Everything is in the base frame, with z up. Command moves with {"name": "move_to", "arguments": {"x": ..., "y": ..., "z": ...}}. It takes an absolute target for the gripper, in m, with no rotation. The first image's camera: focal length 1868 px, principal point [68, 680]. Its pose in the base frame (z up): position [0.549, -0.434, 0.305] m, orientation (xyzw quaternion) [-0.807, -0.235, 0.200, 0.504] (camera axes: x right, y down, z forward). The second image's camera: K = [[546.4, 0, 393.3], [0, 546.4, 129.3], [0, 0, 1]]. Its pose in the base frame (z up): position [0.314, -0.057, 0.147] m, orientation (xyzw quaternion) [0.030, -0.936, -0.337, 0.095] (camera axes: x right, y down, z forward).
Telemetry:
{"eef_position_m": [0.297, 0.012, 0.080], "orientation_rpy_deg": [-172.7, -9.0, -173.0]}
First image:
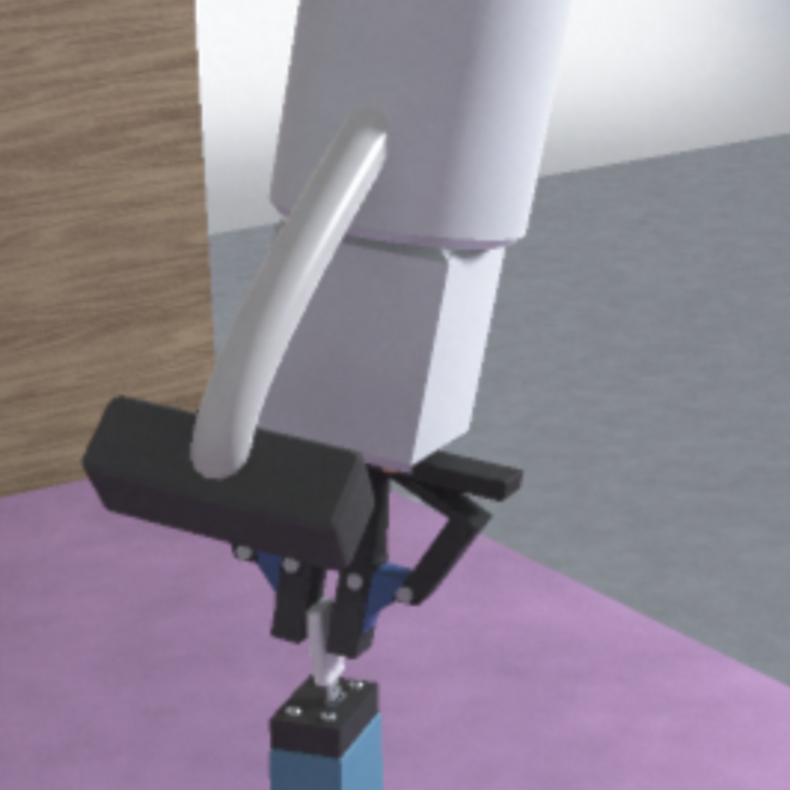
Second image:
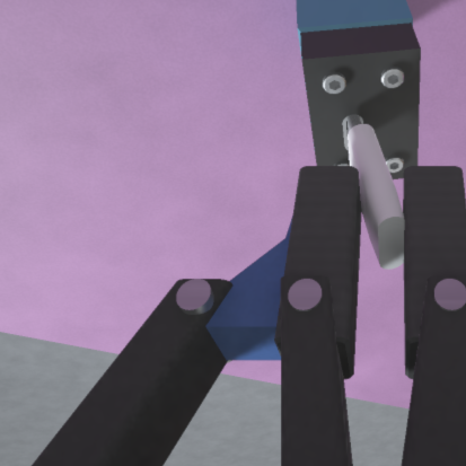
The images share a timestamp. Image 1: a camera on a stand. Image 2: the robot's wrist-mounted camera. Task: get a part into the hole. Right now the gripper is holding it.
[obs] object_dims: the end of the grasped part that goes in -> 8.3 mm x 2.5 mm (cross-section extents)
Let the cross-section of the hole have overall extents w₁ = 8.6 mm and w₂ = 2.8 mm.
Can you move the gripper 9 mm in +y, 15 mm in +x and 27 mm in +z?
{"name": "move_to", "arguments": {"x": 0.312, "y": 0.021, "z": 0.107}}
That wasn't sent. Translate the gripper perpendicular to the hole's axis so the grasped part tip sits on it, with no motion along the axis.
{"name": "move_to", "arguments": {"x": 0.297, "y": 0.014, "z": 0.080}}
